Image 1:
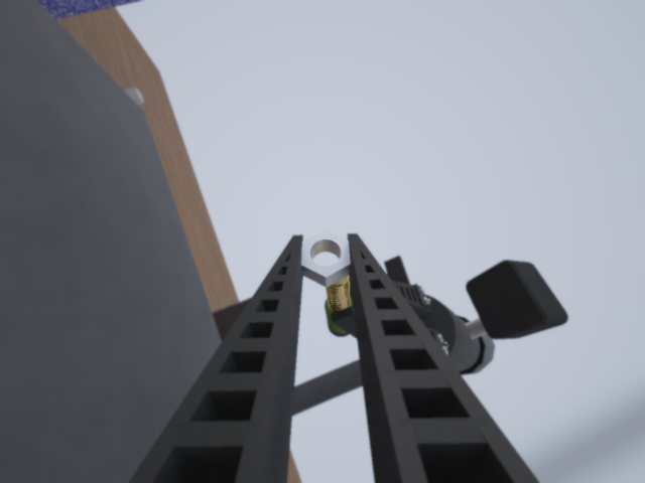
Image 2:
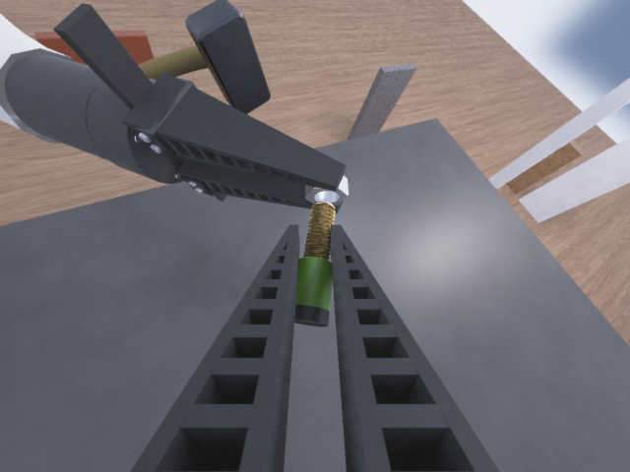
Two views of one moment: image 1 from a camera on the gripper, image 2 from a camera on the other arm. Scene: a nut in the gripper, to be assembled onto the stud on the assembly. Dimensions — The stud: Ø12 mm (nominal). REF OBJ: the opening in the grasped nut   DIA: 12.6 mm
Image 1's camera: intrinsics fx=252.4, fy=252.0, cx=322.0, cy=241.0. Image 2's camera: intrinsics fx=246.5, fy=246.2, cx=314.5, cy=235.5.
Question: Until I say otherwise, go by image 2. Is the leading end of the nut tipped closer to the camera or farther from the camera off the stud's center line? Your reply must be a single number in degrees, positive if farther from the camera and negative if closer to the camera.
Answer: 3
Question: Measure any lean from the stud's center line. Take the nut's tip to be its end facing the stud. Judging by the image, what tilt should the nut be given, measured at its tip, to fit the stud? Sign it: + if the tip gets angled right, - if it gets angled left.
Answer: -9°
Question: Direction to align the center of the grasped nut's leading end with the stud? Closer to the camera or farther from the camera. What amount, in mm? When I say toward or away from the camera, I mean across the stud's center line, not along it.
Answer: 4.1 mm closer
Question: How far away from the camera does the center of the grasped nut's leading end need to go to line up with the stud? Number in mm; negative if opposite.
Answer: -4.1
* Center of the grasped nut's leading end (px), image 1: [325, 264]
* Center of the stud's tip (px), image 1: [336, 275]
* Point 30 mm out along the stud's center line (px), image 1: [332, 229]
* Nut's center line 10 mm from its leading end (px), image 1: [325, 252]
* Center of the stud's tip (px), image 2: [323, 207]
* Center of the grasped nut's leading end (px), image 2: [326, 197]
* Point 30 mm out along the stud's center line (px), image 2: [331, 159]
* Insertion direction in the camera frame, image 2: [-0.14, 0.90, -0.41]
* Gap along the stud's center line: 8.7 mm
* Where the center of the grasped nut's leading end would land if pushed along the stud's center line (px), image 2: [324, 212]
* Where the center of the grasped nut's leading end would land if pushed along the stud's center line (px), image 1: [327, 275]
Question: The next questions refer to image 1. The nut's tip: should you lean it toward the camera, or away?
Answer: toward
